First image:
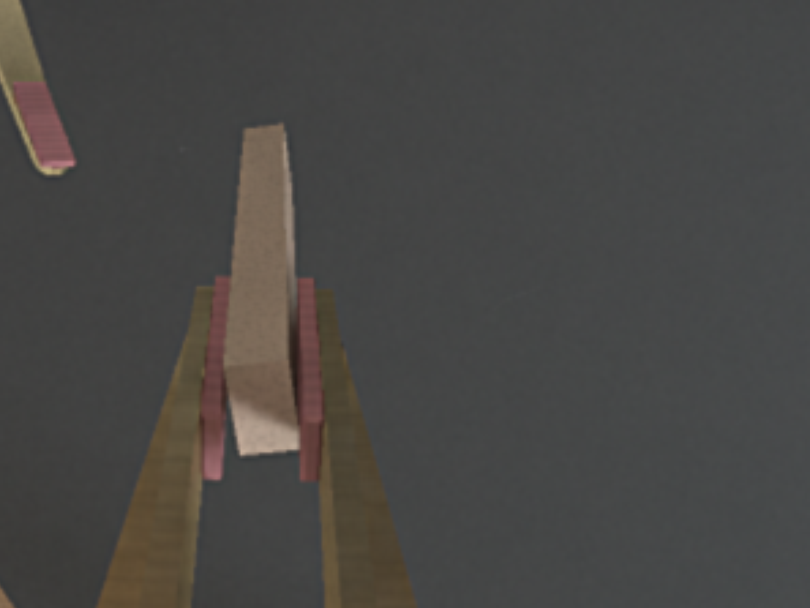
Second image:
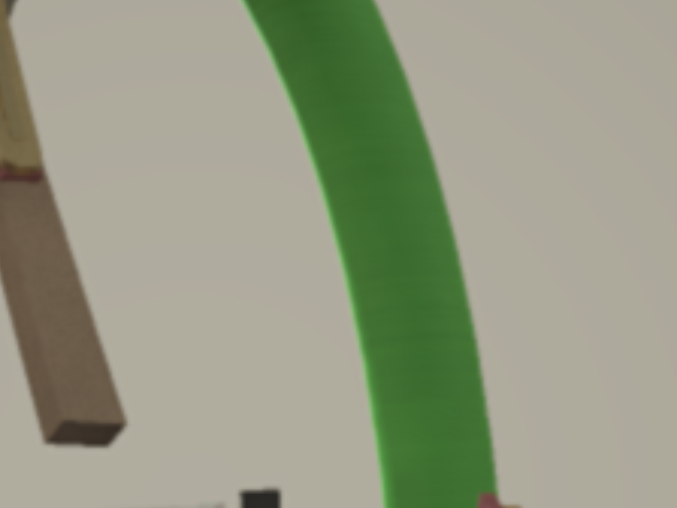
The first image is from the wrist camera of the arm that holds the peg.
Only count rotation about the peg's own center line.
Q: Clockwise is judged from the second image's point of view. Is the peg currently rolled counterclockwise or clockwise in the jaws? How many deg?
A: 9° clockwise
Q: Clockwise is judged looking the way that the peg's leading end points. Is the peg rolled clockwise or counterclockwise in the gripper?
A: Counterclockwise
